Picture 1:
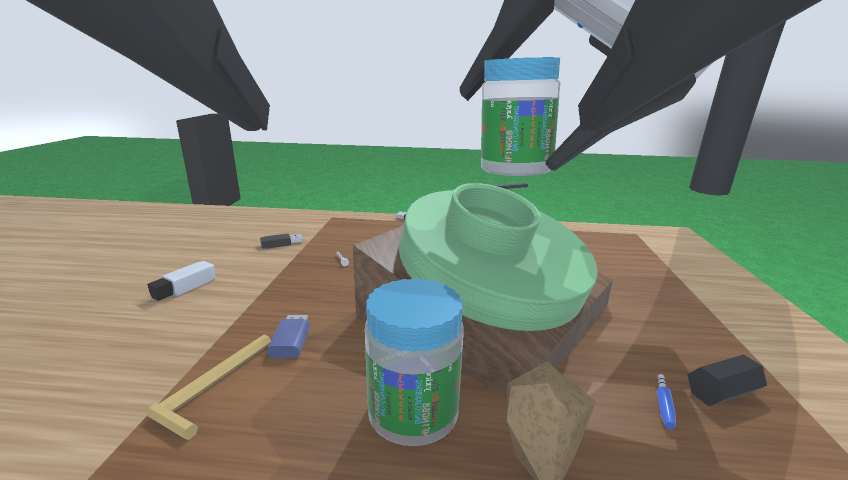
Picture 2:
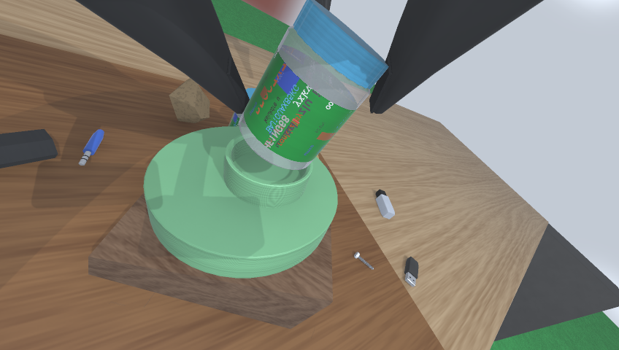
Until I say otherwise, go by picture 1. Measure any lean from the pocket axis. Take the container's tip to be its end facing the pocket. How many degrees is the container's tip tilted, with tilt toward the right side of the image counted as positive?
17°

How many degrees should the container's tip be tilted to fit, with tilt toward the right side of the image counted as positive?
-17°

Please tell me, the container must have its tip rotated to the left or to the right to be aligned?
To the left.

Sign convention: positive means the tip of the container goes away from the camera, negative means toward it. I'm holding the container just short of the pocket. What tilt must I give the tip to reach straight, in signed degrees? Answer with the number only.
7

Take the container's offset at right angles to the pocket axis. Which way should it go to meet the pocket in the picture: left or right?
Left

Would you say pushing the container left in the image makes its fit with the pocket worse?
No

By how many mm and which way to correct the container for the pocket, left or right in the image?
4.6 mm left

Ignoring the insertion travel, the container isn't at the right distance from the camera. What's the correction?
Bring it closer to the camera.
